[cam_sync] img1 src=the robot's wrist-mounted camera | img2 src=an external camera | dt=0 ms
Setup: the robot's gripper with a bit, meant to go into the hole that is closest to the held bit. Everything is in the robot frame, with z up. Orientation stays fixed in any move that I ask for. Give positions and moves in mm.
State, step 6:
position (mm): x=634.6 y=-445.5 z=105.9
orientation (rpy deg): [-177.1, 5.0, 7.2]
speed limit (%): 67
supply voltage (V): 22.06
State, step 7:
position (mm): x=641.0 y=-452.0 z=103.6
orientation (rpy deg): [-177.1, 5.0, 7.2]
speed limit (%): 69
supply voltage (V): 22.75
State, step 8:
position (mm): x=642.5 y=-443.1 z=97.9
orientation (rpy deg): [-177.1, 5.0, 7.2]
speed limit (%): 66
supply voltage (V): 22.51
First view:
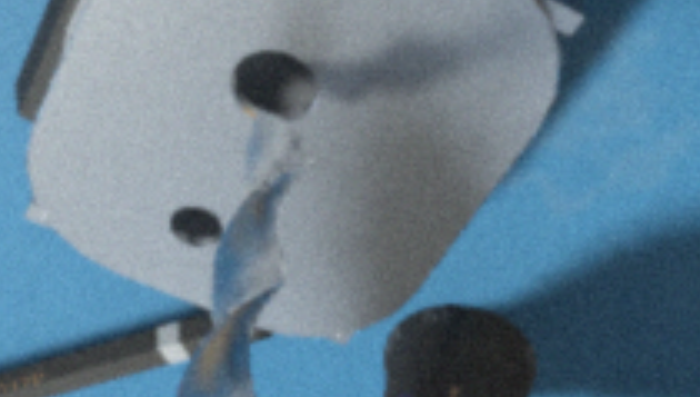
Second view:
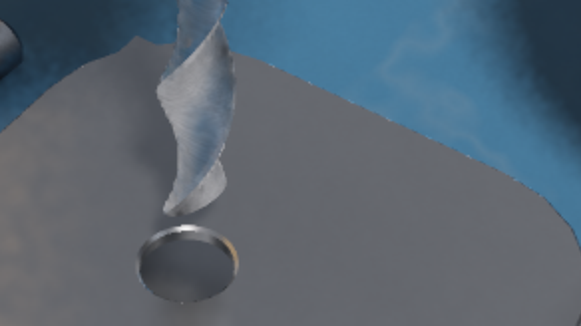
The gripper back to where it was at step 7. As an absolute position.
x=641.0 y=-452.0 z=103.6
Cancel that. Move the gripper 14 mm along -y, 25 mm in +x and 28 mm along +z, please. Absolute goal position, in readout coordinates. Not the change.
x=667.5 y=-457.1 z=125.9
